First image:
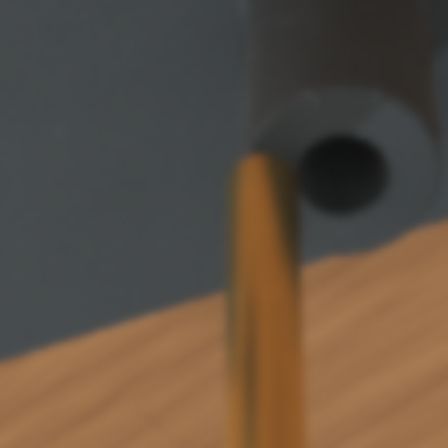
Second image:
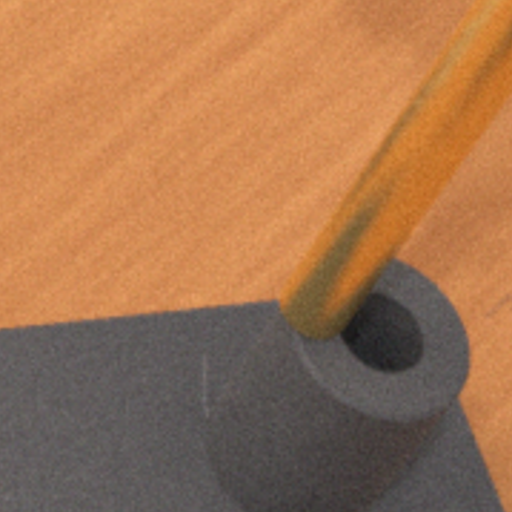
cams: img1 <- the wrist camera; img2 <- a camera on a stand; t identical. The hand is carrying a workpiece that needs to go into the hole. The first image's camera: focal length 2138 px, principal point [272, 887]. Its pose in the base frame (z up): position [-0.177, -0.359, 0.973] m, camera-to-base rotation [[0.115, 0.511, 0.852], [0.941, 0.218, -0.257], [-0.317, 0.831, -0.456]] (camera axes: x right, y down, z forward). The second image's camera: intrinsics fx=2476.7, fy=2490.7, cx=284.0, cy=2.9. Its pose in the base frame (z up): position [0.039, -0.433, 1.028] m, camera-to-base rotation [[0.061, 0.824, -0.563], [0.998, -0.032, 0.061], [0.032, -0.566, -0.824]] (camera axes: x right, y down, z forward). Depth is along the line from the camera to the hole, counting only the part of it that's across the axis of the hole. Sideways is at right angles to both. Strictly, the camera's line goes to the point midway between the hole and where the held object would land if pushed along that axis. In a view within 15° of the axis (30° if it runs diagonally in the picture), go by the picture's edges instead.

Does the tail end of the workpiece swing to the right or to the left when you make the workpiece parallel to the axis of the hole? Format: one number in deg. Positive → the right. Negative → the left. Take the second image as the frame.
0
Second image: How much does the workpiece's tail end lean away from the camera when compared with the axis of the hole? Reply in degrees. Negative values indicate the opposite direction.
0
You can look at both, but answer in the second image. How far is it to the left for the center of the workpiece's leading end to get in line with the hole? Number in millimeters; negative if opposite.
-5.8
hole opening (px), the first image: [342, 176]
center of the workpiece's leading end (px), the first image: [263, 186]
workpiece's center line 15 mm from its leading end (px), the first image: [264, 302]
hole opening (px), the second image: [382, 331]
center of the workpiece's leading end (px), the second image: [313, 307]
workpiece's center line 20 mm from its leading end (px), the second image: [409, 169]
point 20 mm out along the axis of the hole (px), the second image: [481, 196]
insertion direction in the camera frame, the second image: [-0.36, 0.62, 0.70]
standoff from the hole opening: 1.1 mm
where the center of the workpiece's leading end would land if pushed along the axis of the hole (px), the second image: [308, 314]
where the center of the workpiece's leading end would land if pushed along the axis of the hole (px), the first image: [262, 177]
